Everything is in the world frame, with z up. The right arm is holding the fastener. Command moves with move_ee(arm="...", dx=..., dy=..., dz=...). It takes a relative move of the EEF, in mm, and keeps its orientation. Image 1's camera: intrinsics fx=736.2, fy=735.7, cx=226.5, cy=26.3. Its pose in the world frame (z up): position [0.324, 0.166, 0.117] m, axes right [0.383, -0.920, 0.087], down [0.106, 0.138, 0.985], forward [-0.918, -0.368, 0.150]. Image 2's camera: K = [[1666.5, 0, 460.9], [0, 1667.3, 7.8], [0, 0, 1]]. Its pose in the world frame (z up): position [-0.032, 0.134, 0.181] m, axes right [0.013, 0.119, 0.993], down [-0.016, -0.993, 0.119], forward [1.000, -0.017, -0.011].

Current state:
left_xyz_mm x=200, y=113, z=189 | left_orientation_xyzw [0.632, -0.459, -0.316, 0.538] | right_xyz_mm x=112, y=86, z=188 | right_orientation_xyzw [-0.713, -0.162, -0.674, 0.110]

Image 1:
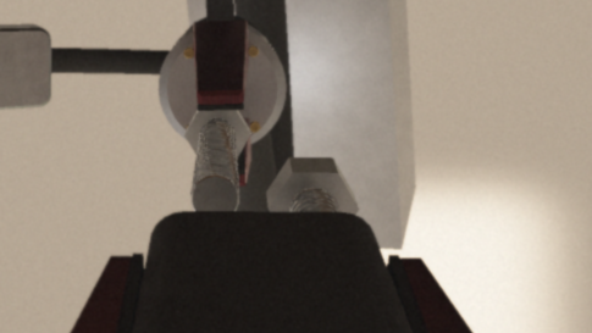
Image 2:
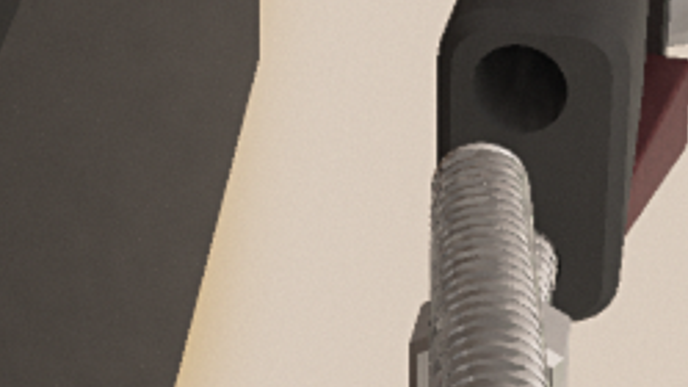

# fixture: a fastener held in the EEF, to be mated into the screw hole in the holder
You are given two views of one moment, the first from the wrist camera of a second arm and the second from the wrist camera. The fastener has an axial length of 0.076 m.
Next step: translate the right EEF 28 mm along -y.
move_ee(arm="right", dx=0, dy=-28, dz=0)
